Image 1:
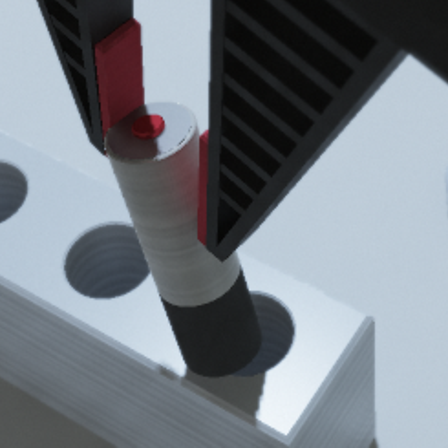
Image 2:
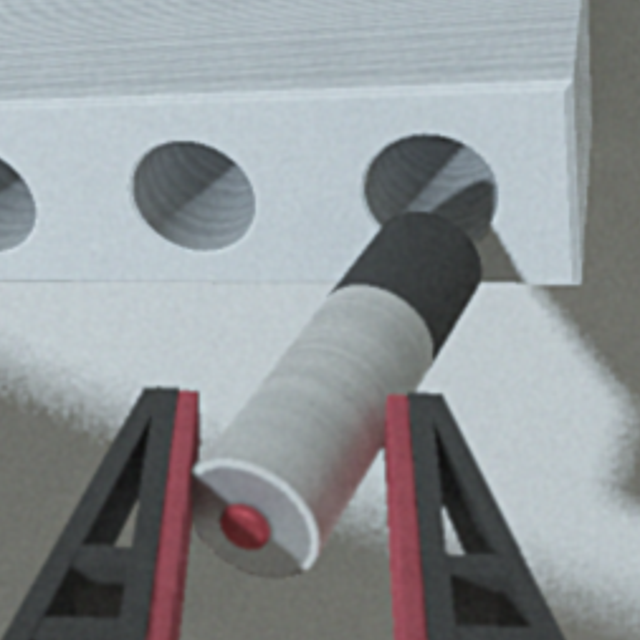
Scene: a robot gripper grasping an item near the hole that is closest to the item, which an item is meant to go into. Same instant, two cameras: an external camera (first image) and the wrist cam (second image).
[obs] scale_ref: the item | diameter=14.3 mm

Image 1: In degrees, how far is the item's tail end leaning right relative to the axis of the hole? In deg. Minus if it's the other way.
-6
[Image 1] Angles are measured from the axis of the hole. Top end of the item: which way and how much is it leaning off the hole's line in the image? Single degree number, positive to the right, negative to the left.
-6°
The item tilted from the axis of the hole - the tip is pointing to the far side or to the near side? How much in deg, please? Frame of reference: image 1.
10 degrees to the near side
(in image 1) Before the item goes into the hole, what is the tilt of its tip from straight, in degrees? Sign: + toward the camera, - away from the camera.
+10°
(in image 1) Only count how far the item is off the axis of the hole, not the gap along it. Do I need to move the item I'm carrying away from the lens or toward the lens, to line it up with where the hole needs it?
I need to move it away from the lens.
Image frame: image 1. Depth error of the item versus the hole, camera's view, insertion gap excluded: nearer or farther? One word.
nearer
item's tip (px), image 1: (222, 345)
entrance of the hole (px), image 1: (247, 332)
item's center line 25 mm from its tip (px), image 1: (188, 245)
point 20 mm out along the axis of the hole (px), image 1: (238, 268)
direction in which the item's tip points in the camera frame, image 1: [0.15, 0.81, 0.57]
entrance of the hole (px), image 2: (430, 195)
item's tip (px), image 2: (427, 260)
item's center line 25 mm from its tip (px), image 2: (350, 372)
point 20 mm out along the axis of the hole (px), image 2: (406, 285)
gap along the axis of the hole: 4.9 mm
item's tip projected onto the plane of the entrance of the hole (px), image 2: (433, 239)
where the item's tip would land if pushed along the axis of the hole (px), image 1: (225, 359)
